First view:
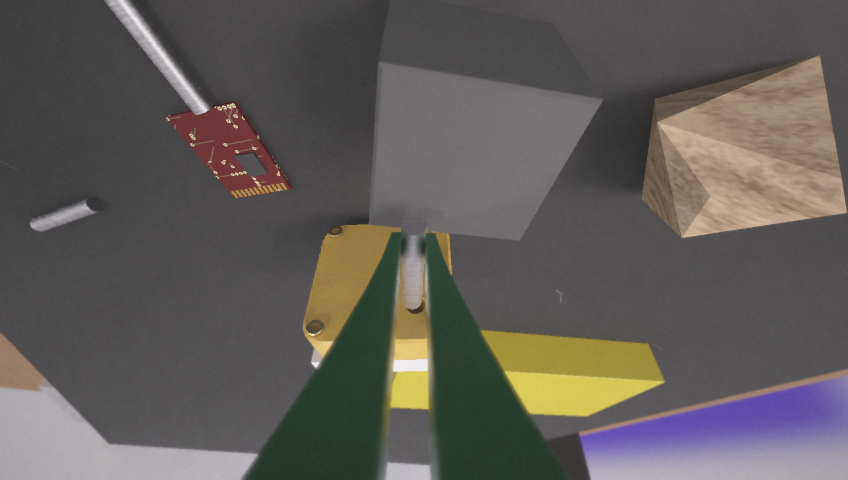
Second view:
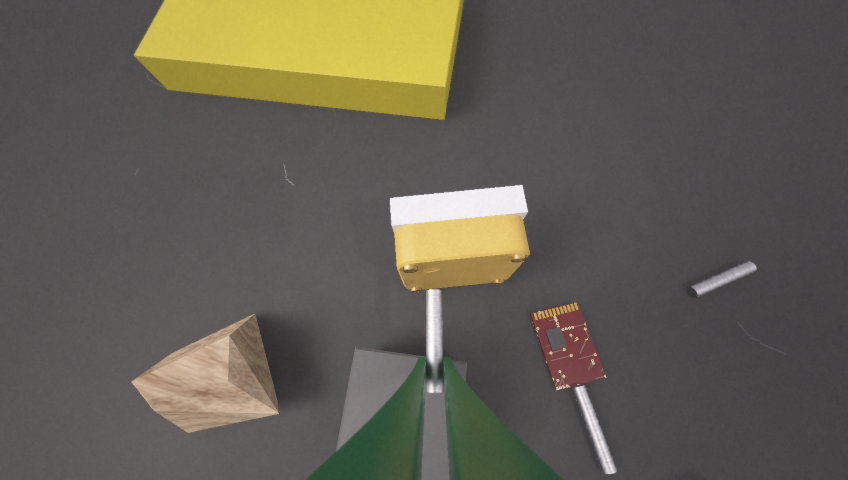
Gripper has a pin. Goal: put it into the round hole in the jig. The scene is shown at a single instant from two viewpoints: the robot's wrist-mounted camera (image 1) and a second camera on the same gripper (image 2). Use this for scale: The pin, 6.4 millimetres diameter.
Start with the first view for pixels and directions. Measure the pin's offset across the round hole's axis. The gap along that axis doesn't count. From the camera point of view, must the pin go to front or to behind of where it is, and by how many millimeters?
To behind, 3.6 mm

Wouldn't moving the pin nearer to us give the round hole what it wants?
No

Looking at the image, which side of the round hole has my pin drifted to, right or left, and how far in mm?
Left, 1.0 mm

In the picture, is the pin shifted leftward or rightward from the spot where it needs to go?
It's shifted leftward.

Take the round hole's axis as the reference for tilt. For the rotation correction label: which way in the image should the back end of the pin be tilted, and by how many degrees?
Left, 6°

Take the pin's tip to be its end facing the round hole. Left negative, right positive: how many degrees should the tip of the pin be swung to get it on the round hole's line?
6°

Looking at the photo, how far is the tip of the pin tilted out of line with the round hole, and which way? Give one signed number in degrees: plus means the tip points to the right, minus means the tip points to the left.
-6°
